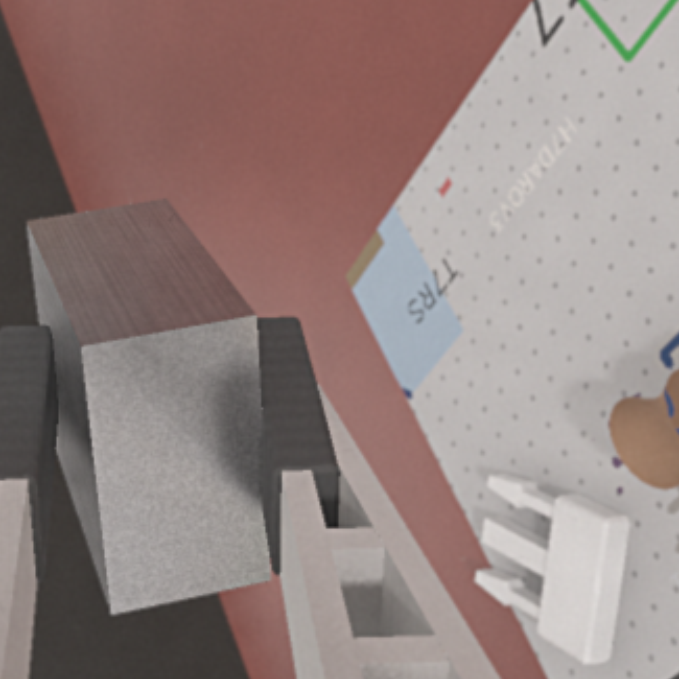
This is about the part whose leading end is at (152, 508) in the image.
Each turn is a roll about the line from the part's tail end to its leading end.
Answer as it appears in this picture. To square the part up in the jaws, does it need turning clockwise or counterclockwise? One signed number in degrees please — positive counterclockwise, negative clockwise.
-13

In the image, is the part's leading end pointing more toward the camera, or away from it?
away

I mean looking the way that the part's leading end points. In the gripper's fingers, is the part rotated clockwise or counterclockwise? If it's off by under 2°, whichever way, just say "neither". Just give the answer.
counterclockwise

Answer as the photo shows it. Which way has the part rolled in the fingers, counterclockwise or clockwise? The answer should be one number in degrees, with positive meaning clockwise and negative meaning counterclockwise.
-13

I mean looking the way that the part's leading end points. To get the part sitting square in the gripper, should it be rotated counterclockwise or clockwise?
clockwise
